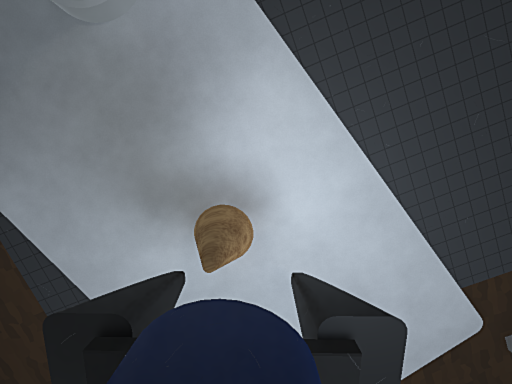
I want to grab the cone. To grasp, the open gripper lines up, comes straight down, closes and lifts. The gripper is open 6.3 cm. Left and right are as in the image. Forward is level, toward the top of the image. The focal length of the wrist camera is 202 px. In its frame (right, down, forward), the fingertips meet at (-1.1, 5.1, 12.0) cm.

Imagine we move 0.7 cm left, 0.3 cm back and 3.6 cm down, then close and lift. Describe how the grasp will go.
It's held firmly, and lifts cleanly.

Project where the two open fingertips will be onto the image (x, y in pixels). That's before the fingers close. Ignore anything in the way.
(192, 255) and (273, 255)

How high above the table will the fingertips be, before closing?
4.7 cm

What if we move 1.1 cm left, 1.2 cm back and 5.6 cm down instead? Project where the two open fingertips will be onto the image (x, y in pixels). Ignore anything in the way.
(195, 253) and (267, 254)

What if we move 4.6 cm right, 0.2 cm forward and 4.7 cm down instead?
(260, 243) and (337, 244)
